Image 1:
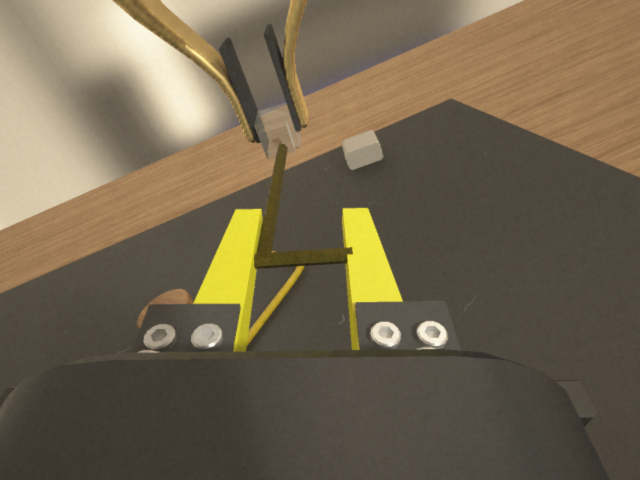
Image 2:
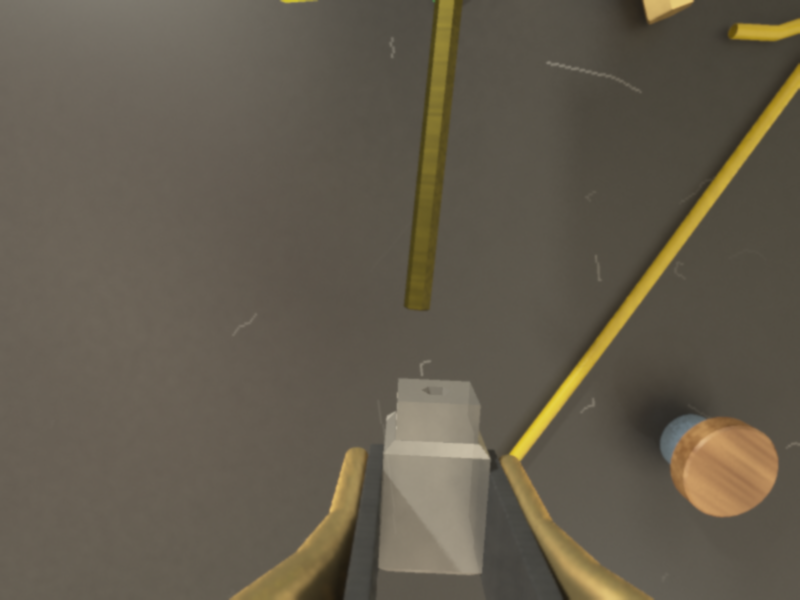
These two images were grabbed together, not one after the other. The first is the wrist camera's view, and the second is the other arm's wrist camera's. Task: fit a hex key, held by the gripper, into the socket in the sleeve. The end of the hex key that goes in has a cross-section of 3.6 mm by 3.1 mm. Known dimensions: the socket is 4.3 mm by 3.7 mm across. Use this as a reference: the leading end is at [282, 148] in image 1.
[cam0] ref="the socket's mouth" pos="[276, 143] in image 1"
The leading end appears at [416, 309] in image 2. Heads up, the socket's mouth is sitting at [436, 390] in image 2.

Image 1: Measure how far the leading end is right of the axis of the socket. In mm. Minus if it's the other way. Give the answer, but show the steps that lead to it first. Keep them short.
Leading end at [282, 148], socket at [276, 143]
Gap along the axis ≈ 11.7 mm
Pushed straight in, it lands at [283, 135]
Its miss has a component of 6.3 px right
Scale that way ≈ 2.78 px/mm
Offset = 6.3 / 2.78 = 2.3 mm
Answer: 2.3

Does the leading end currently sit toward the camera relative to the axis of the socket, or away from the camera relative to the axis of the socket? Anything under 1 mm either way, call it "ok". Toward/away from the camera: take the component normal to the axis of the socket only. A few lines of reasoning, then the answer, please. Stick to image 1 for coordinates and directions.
Image 1: leading end at [282, 148], socket at [276, 143]
Image 2: leading end at [416, 309], socket at [436, 390]
Let g be the gap along the axis, d the offset away from image 1's camera, and s the offset to the right in image 1
s ≈ 2.3 mm
In image 1 it looks 1.3 mm out along the axis: 0.38 g + 0.93 d - 0.02 s = 1.3
In image 2 it looks 10.5 mm out along the axis: 0.95 g + 0.29 d + 0.11 s = 10.5
Solving: g = 11.8 mm, d = -3.4 mm
Answer: Toward

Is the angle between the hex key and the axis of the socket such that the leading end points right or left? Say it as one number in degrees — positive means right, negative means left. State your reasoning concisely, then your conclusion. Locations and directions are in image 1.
Leading end at [282, 148]
50 mm back along its center line: [266, 238]
If it were straight, that would be at [274, 230]
The difference has a component of 6.9 px left
At about 4.21 px/mm, that's 6.9 / 4.21 = 1.6 mm
Its rear end leans asin(1.6 / 50) = 2° that way, so its leading end points right
Answer: 2

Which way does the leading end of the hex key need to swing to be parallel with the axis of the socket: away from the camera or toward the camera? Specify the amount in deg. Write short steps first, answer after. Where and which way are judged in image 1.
Leading end at [282, 148]
50 mm back along its center line: [266, 238]
If it were straight, that would be at [274, 230]
The difference has a component of 9.1 px away from the camera
At about 3.44 px/mm, that's 9.1 / 3.44 = 2.6 mm
Its rear end leans asin(2.6 / 50) = 3° that way, so its leading end points toward the camera
Answer: Away, 3°

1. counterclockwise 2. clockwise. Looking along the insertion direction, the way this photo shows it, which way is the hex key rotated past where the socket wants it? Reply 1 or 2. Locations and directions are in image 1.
2

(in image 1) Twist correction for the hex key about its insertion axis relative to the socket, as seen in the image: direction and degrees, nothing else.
counterclockwise 11°

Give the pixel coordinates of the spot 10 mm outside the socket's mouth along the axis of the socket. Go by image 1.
[275, 154]

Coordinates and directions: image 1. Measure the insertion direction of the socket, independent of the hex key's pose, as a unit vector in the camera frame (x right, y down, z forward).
[-0.03, -0.58, 0.81]

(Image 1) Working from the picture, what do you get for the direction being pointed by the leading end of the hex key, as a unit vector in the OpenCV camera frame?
[0.01, -0.62, 0.78]

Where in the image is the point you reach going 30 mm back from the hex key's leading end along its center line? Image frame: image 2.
[440, 76]

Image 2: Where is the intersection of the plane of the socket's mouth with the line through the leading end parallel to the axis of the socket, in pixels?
[411, 394]

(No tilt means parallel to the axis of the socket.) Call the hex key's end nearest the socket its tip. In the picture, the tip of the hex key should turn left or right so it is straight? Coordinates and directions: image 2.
right
